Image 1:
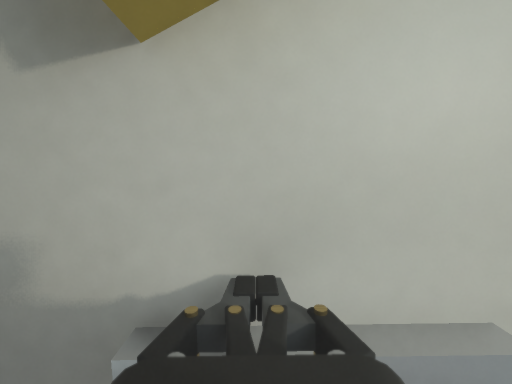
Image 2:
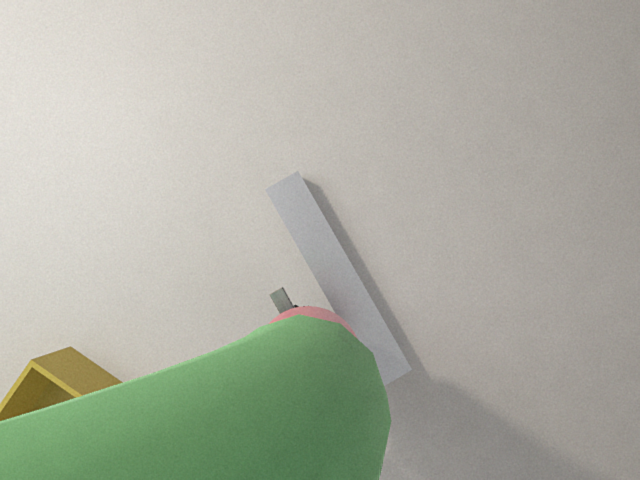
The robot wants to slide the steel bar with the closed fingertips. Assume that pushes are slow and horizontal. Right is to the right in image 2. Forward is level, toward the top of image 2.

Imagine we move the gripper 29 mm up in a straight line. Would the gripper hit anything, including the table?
No.
